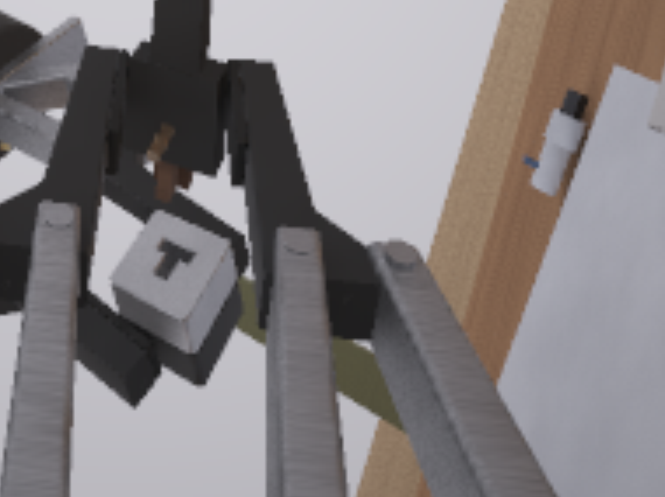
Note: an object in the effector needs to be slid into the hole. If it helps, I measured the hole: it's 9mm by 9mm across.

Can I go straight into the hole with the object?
Not yet. Tilt the object's rear end 15 degrees to the left and 4 degrees nearer to the camera, pivoting on its tip. Twist it 13 degrees clockwise, as seen from its rear end. Shift the object 3.7 mm to the left and 3.3 mm further from the camera. Then push it straight in.
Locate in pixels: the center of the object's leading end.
(168, 188)
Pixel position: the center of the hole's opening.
(169, 260)
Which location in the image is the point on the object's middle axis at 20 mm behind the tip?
(174, 111)
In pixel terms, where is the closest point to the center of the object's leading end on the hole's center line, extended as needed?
(150, 181)
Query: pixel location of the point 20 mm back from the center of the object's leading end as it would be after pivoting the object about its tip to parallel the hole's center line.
(152, 120)
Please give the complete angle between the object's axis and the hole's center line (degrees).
16
